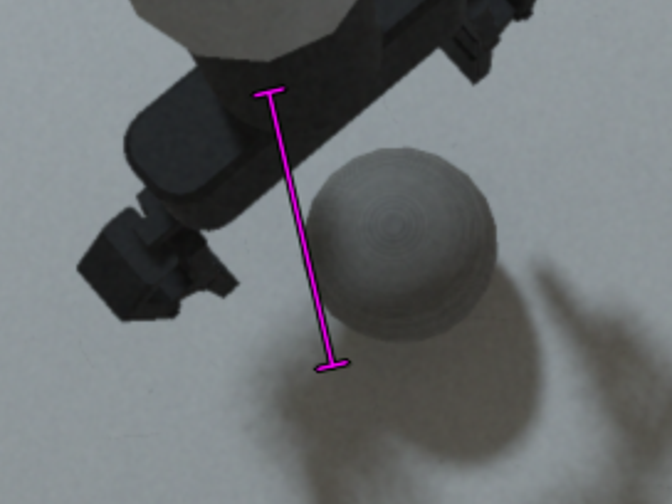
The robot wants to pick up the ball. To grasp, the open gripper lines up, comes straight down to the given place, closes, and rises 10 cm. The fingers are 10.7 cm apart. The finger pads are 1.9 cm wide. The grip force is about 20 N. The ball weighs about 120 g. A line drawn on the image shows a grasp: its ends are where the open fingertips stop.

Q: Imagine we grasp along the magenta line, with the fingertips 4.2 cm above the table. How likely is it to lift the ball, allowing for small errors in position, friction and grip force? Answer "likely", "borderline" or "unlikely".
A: unlikely
